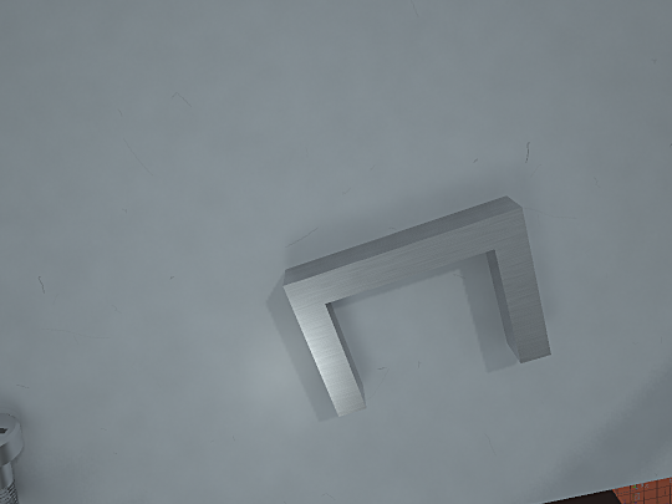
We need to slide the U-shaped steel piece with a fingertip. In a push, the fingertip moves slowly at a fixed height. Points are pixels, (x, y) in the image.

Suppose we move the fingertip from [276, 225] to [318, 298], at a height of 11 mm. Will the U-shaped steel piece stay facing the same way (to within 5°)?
No.
